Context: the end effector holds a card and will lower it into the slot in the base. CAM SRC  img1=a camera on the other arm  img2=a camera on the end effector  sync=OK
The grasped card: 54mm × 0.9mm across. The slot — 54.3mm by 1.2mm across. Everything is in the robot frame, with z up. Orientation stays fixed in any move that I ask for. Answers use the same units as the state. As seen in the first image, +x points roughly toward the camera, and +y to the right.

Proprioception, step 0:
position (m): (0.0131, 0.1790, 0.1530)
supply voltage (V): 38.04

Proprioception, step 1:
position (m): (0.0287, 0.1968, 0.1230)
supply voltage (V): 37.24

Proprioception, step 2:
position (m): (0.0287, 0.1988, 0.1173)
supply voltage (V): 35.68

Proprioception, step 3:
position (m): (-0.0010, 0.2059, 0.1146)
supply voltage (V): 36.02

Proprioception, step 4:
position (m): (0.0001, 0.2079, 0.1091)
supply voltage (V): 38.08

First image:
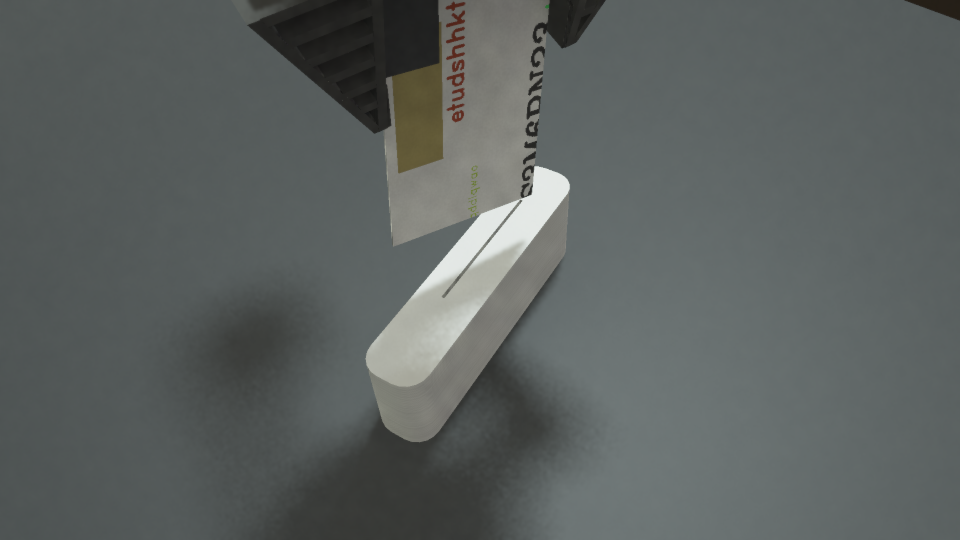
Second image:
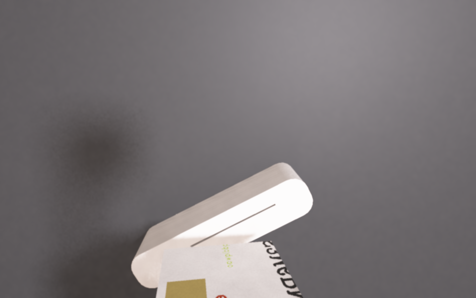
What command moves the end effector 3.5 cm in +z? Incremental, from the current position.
(0.0000, 0.0000, 0.0350)
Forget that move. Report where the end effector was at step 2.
(0.0287, 0.1988, 0.1173)
